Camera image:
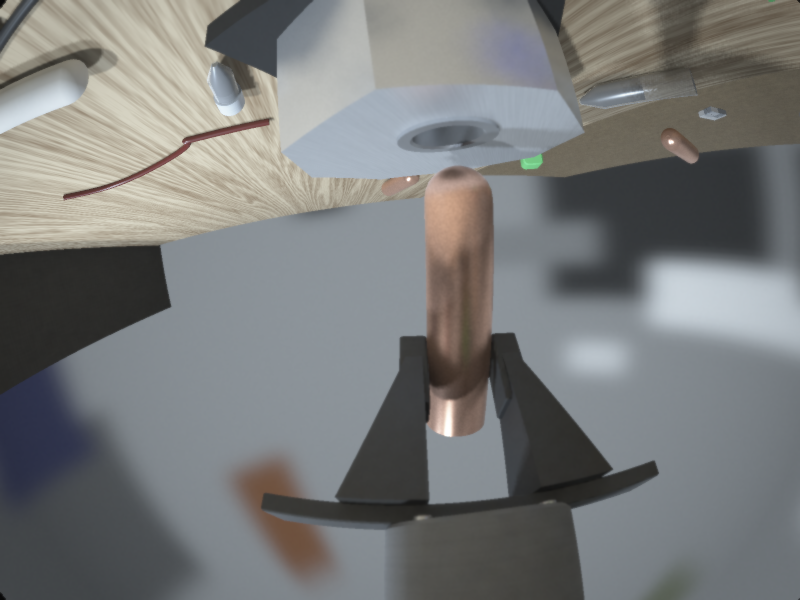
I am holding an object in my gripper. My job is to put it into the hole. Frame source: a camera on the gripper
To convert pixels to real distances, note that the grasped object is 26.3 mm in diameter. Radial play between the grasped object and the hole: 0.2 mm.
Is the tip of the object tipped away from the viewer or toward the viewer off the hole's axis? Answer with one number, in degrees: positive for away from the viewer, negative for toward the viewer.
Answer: 2

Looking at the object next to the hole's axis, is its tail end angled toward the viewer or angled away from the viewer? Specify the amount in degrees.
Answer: Toward, 2°

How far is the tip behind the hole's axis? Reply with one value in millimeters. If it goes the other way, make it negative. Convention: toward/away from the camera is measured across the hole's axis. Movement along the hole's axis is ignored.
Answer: 6

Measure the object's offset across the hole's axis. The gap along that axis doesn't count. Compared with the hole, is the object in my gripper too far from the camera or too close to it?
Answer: It's too far from the camera.

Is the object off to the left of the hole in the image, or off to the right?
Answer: It's off to the right.

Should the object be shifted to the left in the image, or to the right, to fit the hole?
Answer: It should be shifted to the left.

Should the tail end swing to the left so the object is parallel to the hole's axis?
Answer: No

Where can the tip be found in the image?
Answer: x=457, y=166

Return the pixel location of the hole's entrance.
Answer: x=448, y=138

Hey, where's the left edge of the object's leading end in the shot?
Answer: x=450, y=167

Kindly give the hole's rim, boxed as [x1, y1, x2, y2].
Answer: [412, 126, 484, 148]

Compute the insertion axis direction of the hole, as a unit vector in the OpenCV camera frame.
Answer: [-0.13, -0.97, -0.20]

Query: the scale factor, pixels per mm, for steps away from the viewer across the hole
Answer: 0.8

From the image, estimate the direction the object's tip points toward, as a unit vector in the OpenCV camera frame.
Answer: [-0.03, -0.98, -0.19]

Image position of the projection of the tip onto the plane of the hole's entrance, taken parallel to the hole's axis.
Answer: x=453, y=142

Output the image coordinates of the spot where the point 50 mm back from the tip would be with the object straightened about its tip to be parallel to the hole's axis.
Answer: x=472, y=294

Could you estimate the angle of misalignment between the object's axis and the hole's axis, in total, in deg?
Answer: 6°
